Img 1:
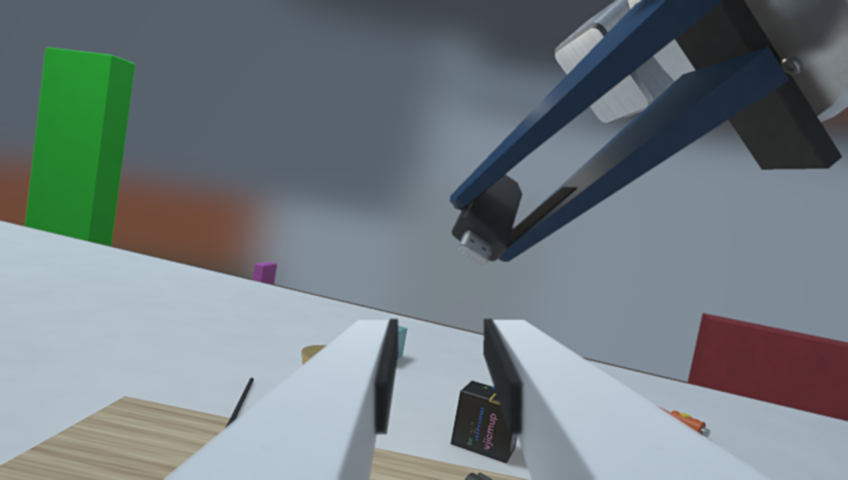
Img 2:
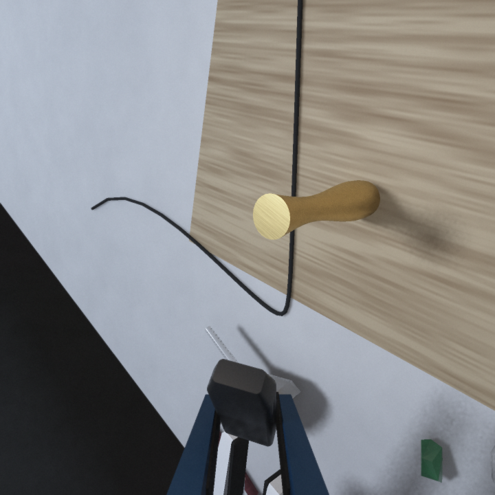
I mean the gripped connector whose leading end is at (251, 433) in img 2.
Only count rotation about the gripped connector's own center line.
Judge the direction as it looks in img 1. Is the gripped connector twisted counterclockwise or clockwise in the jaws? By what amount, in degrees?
17° counterclockwise

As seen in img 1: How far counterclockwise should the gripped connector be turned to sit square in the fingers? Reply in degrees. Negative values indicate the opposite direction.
-17

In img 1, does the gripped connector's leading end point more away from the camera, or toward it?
Toward
